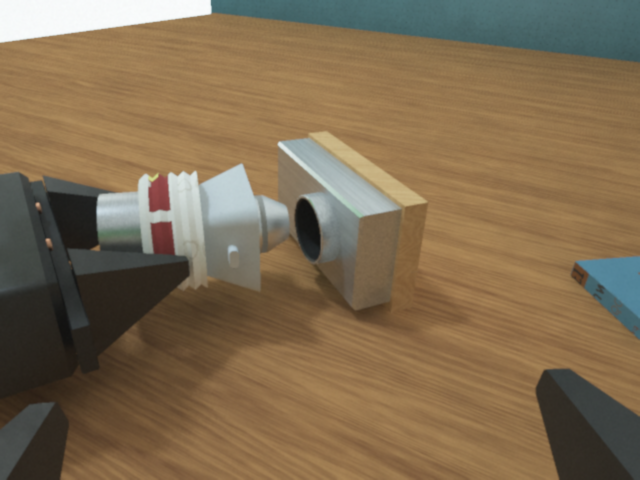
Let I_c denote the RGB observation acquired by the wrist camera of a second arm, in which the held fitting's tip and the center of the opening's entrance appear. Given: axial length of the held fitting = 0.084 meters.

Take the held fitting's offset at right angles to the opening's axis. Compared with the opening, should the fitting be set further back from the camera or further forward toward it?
Further back
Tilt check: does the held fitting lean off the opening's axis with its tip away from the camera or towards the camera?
Towards
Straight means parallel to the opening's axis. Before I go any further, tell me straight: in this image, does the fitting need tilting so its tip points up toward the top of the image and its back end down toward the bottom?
Yes
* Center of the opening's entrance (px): (307, 230)
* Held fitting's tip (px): (286, 221)
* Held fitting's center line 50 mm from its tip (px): (183, 231)
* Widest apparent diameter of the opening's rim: 61 px
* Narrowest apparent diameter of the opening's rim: 22 px
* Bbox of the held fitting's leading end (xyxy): [282, 205, 289, 238]
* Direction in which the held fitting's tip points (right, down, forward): [0.96, -0.10, 0.24]
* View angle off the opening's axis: 68.4°
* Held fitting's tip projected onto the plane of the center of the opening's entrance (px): (307, 218)
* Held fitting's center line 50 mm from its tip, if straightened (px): (185, 240)
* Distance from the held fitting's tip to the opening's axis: 7.0 mm
